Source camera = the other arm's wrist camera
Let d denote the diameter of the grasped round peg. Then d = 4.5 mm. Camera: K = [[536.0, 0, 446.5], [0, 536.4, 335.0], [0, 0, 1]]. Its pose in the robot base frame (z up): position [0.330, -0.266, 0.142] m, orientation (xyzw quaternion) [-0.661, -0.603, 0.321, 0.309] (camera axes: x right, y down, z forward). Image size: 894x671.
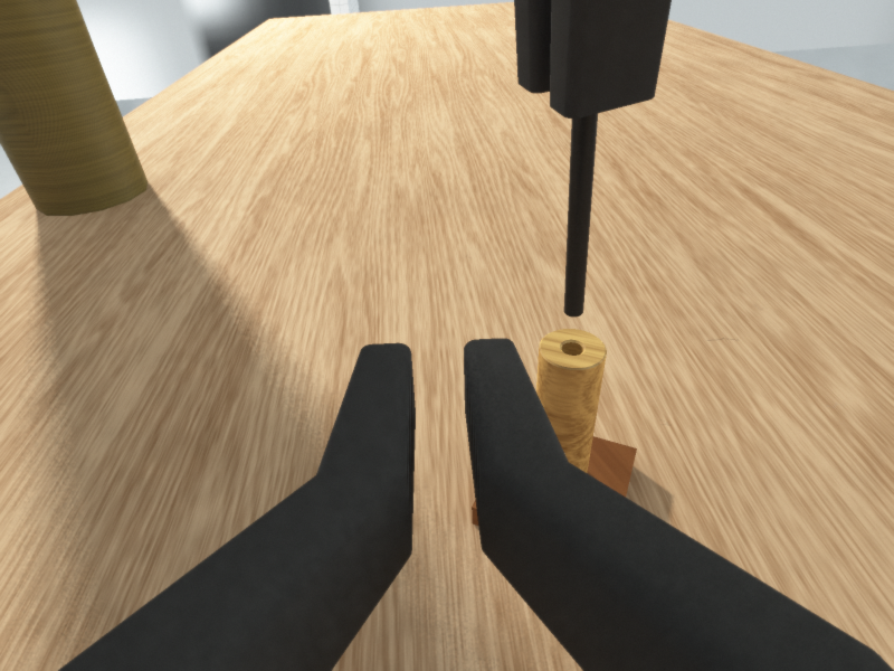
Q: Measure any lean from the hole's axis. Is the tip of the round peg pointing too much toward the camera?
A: No
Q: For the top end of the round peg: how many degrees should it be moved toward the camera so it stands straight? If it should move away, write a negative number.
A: -7°
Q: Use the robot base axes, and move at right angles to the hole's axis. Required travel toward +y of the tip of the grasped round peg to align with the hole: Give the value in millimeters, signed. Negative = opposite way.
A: 0.7
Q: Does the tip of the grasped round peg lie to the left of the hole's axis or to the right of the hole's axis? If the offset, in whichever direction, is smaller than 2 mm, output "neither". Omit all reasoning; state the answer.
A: neither
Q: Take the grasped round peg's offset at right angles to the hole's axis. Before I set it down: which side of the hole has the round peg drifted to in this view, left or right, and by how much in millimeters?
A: Left, 0.7 millimeters
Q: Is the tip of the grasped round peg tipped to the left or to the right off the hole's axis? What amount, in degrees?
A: right, 2°
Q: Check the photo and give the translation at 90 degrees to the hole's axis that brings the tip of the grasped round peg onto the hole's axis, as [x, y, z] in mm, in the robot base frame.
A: [0.1, 0.7, 0.0]
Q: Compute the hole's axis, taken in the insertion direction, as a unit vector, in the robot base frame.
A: [0.00, 0.00, -1.00]
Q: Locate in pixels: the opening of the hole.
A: [572, 347]
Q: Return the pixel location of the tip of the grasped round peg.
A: [573, 311]
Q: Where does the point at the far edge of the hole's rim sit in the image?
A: [573, 340]
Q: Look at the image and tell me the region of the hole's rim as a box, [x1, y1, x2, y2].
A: [561, 340, 583, 354]
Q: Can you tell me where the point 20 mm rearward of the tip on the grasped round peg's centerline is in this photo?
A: [577, 239]
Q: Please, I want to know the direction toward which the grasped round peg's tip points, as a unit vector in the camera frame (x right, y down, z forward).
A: [0.12, 0.72, 0.68]
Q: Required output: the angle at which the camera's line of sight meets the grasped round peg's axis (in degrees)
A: 49°
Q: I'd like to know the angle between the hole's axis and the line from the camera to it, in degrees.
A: 52°
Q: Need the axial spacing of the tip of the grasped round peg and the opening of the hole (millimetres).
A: 10.8 mm
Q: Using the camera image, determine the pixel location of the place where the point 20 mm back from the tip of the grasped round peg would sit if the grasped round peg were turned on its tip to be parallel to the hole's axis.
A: [582, 233]
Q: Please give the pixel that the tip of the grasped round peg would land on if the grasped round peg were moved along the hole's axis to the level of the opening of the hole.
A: [569, 347]
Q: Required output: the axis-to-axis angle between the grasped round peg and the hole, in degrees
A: 7°
